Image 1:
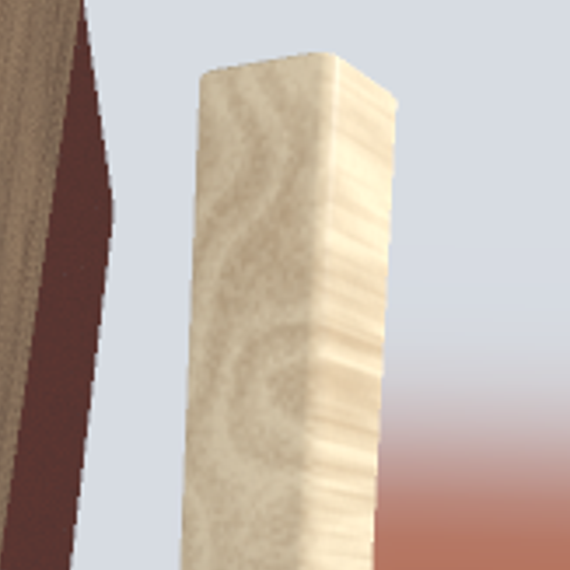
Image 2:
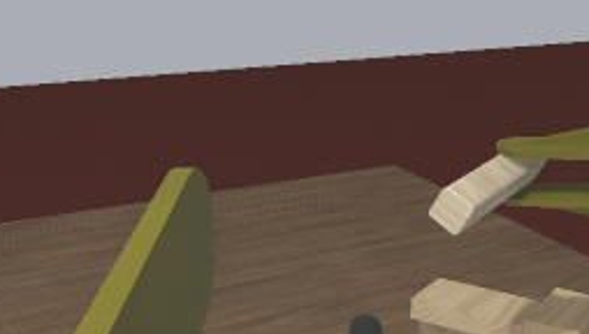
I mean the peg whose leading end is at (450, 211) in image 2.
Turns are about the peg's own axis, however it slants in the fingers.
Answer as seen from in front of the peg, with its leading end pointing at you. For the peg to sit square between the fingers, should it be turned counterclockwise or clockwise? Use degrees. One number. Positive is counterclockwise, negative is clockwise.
31
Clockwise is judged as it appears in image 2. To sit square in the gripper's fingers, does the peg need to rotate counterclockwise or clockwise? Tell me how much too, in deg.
31° counterclockwise
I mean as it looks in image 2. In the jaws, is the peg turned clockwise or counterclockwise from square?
Clockwise
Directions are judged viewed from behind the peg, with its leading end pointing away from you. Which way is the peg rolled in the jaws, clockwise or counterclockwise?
Counterclockwise
